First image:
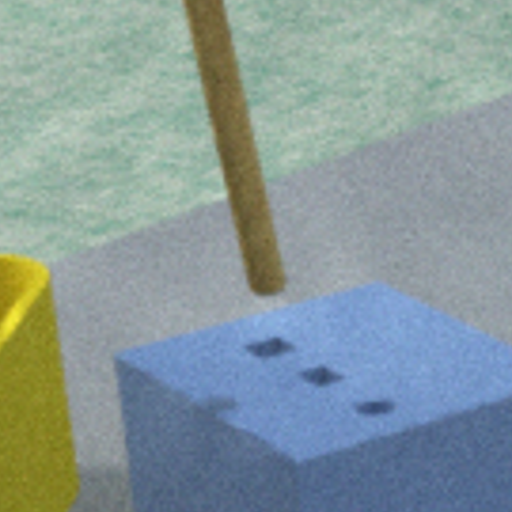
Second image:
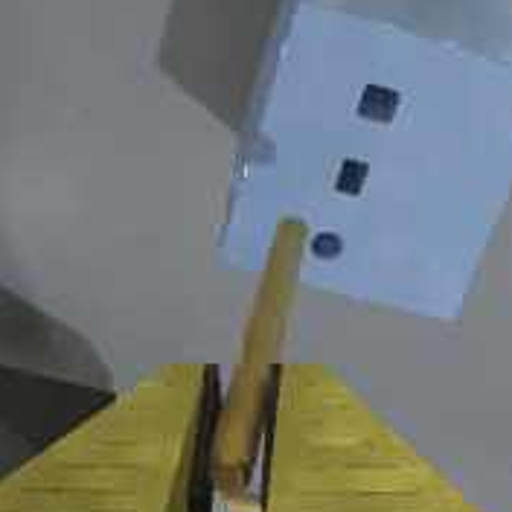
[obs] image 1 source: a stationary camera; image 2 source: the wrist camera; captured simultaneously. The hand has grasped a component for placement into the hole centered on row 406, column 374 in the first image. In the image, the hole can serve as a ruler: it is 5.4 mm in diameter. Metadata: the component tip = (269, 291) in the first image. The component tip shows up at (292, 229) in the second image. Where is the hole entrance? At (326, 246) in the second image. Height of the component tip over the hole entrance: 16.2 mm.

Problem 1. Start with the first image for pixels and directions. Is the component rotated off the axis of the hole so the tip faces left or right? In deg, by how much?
Right, 6°
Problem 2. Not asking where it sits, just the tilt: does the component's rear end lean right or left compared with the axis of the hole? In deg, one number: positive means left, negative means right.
+6
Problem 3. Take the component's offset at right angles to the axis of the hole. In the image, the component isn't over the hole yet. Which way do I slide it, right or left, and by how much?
Right, 12.7 mm
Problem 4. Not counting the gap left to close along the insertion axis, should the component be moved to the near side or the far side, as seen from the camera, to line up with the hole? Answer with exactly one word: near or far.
near
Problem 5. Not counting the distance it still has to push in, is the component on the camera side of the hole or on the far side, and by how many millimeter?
On the far side, 4.6 mm.
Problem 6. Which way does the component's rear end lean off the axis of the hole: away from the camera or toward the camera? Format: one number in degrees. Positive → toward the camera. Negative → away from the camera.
0
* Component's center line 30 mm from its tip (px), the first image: (221, 80)
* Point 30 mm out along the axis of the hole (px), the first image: (356, 199)
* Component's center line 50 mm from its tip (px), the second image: (245, 407)
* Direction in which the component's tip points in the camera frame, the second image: [0.08, -0.36, 0.93]
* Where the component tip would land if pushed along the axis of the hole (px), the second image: (295, 183)
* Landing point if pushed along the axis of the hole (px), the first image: (280, 400)
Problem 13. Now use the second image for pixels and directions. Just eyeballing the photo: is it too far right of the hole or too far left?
It's too far left.
